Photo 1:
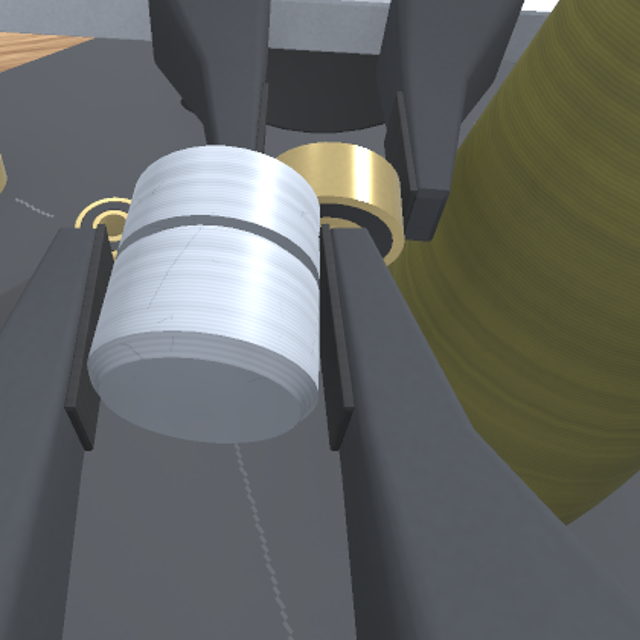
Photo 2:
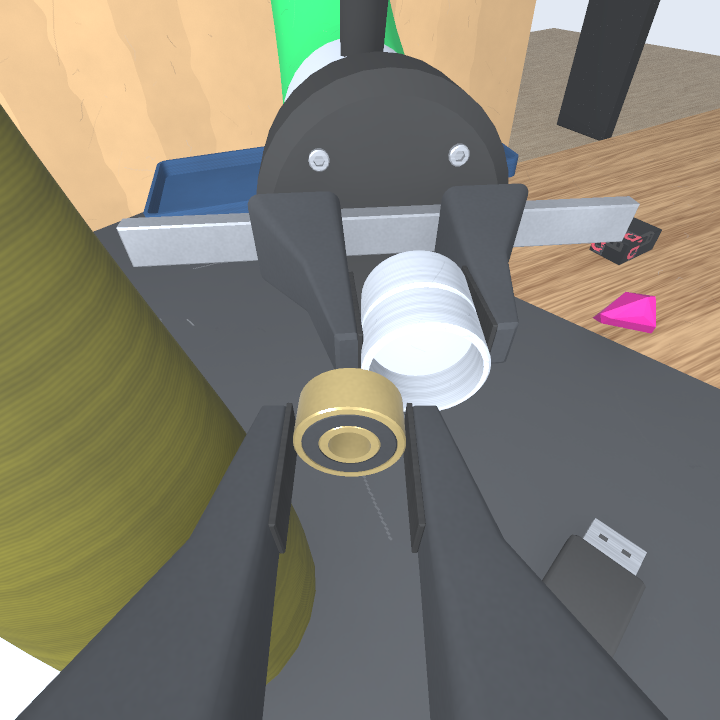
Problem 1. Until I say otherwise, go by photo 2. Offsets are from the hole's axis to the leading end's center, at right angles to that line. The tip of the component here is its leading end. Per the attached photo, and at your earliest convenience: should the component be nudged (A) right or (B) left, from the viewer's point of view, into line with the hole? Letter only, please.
A
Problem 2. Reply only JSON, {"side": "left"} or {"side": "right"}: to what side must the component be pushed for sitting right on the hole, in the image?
{"side": "right"}
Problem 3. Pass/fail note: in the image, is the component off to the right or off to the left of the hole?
Off to the left
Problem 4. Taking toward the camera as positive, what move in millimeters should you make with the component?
5.7 mm
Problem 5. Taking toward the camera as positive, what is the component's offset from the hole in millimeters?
-5.7 mm
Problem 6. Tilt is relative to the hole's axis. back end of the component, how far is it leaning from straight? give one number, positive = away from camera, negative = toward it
-3°
